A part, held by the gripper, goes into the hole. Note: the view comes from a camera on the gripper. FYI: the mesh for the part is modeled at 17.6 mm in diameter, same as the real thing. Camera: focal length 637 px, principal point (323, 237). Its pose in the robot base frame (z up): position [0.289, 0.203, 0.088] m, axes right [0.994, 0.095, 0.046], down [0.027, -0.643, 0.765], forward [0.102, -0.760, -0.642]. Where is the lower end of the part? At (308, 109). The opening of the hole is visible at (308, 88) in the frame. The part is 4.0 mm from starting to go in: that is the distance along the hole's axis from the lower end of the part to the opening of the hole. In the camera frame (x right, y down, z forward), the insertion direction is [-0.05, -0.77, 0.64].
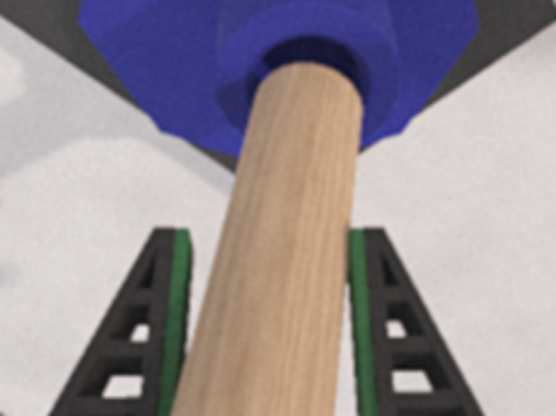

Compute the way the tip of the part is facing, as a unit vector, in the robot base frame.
[0.14, -0.01, -0.99]
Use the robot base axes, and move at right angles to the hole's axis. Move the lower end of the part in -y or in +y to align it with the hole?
+y
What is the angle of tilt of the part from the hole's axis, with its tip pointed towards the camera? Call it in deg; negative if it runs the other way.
-1
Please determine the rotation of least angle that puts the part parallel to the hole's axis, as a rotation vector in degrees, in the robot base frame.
[0, 8, 0]
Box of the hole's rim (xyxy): [253, 41, 362, 130]
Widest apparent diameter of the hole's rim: 108 px
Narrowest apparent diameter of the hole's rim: 89 px
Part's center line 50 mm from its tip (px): (261, 380)
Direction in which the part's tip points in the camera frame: [0.09, -0.75, 0.65]
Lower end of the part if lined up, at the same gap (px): (308, 103)
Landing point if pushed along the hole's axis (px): (307, 94)
